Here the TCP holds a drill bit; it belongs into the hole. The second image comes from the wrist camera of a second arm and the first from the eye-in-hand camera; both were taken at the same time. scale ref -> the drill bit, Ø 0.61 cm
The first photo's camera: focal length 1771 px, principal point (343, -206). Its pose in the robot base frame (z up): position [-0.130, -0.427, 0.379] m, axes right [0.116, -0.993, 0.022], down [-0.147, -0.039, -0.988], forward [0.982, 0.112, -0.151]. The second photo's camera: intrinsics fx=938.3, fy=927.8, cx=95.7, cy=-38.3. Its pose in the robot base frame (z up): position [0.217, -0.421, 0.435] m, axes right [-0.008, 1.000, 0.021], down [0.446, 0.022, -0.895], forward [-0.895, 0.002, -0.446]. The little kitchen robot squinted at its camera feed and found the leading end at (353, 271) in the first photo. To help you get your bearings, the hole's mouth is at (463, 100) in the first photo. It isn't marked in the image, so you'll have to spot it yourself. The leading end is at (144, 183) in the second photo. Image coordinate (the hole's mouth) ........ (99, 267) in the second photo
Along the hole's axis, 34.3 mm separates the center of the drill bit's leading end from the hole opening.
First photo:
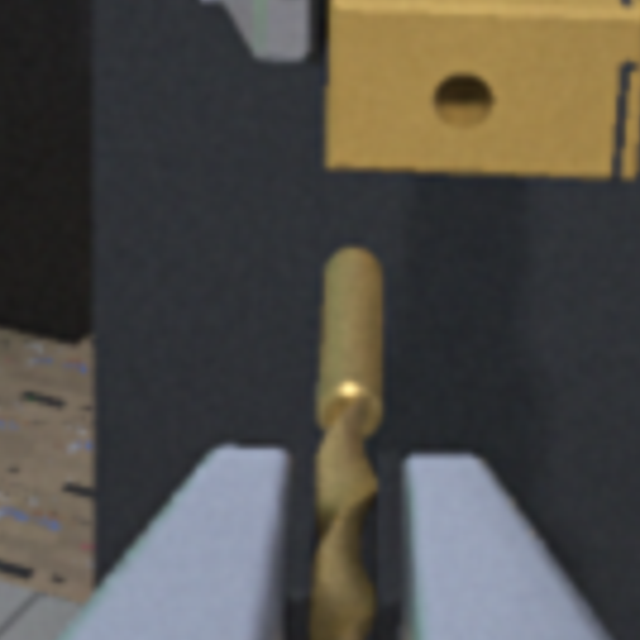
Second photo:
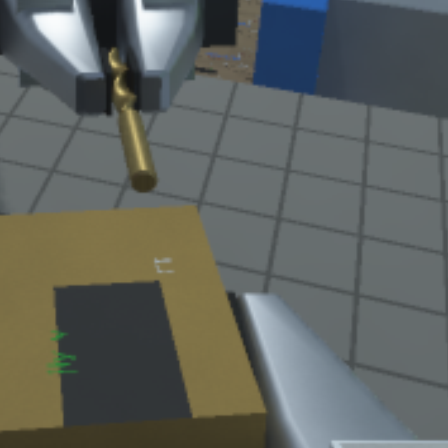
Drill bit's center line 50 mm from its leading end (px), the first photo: (343, 575)
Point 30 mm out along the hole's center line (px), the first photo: (474, 223)
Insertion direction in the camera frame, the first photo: [0.02, -0.29, 0.96]
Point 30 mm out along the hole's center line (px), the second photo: (86, 180)
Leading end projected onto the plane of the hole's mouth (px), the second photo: (170, 281)
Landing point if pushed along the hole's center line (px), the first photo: (358, 125)

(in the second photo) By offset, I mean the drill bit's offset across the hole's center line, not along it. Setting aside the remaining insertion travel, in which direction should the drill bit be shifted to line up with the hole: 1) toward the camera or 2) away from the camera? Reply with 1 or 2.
1

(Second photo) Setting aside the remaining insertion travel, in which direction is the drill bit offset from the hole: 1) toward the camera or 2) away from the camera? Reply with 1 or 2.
2

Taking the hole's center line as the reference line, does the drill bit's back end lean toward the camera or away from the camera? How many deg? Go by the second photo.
Toward, 3°

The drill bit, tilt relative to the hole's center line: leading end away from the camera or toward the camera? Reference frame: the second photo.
Away

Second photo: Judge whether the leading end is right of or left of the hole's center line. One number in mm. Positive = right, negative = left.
12

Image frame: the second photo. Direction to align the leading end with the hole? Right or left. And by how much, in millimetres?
Left, 12 mm

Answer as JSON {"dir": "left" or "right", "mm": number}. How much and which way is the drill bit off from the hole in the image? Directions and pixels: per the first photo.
{"dir": "left", "mm": 13}
